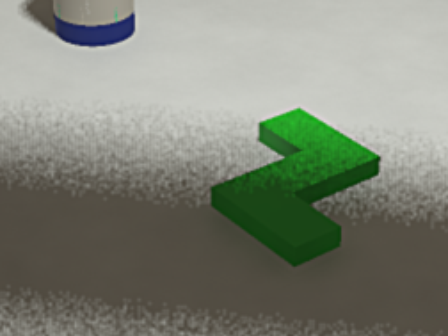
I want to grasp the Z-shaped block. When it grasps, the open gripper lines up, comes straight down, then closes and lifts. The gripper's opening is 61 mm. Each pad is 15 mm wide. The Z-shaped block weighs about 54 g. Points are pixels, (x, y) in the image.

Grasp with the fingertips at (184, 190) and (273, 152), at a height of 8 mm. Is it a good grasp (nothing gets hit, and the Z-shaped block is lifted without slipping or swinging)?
No
